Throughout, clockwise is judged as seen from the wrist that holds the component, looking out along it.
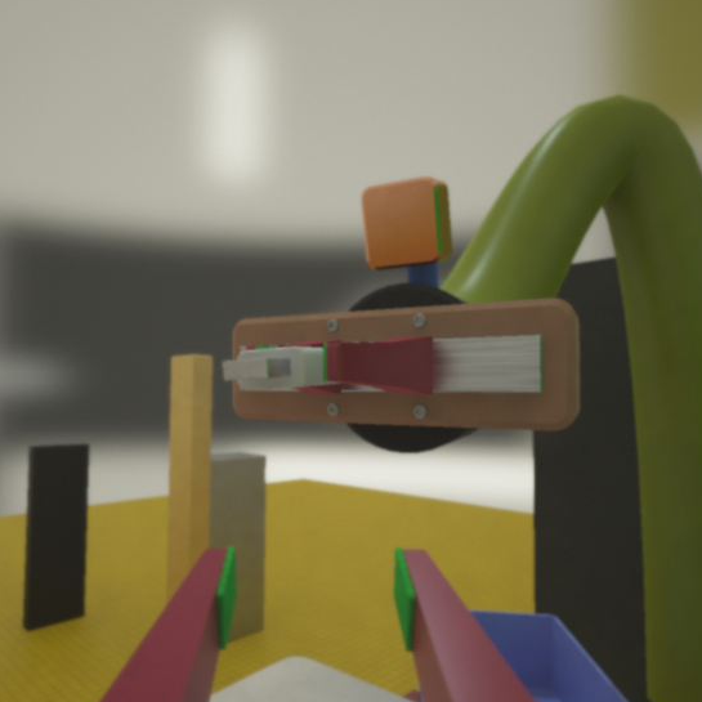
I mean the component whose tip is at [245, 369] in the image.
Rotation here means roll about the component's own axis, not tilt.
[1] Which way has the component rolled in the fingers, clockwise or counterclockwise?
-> Clockwise
